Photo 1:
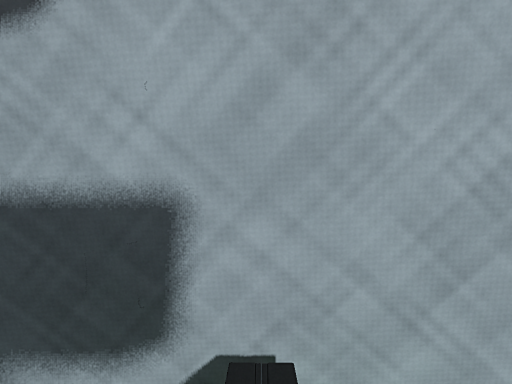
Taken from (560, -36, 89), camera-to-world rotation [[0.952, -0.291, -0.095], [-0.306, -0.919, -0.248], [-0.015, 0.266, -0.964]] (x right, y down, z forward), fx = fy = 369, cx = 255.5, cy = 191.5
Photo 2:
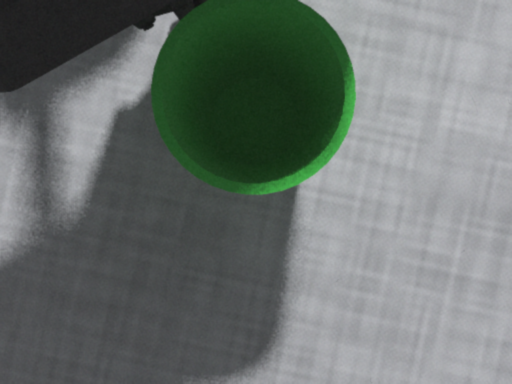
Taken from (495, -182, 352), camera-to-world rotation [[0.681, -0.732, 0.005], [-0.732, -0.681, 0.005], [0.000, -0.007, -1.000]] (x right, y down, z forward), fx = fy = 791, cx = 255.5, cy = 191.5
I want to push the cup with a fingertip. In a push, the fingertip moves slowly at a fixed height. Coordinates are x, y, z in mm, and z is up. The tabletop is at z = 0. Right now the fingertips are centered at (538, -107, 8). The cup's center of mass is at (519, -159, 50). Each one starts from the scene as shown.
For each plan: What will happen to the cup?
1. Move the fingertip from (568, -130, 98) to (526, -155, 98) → It starts to tip over.
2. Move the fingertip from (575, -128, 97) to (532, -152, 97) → It starts to tip over.
